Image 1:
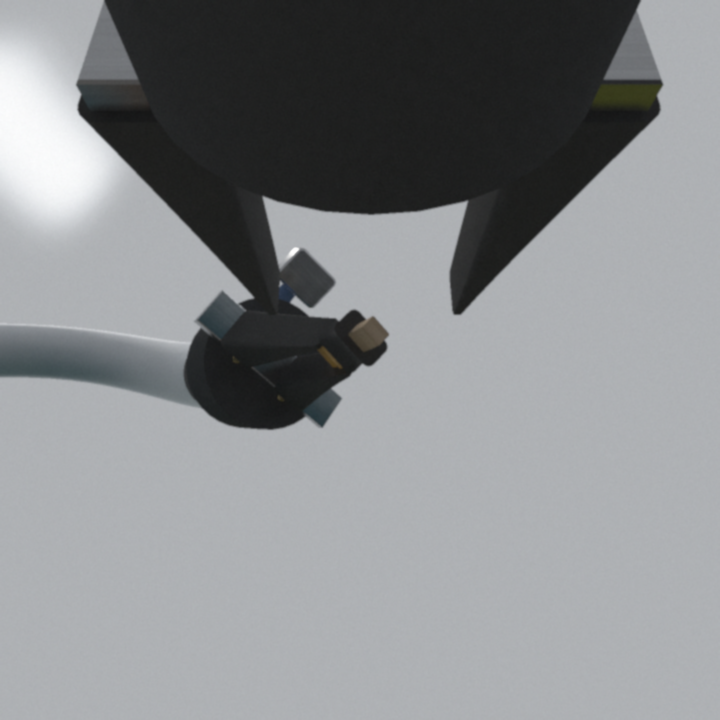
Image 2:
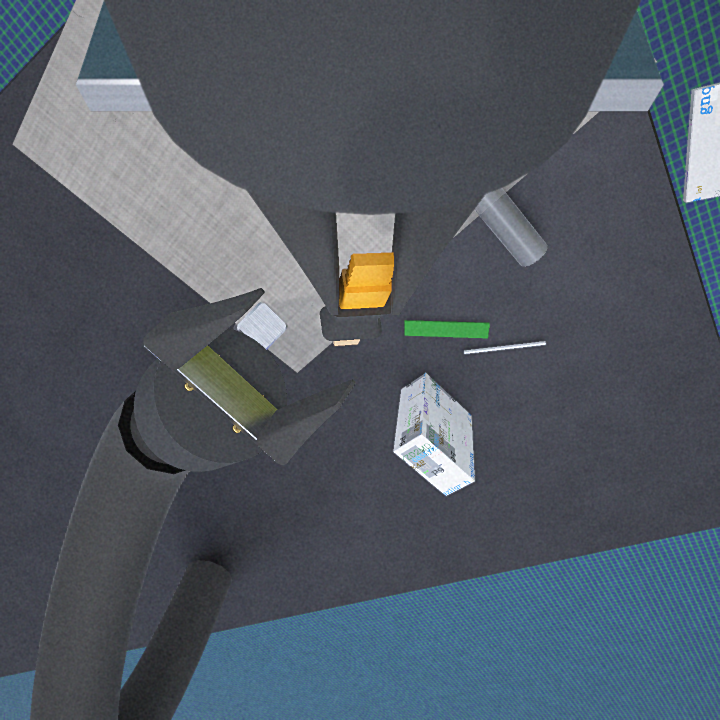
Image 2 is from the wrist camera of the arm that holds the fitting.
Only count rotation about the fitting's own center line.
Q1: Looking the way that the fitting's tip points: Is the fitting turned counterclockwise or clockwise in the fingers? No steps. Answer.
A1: Counterclockwise

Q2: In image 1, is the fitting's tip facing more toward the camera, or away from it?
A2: Toward

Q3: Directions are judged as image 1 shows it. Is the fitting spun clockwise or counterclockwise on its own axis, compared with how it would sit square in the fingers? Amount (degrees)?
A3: Clockwise, 9°

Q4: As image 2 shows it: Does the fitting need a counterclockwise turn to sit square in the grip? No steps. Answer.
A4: No
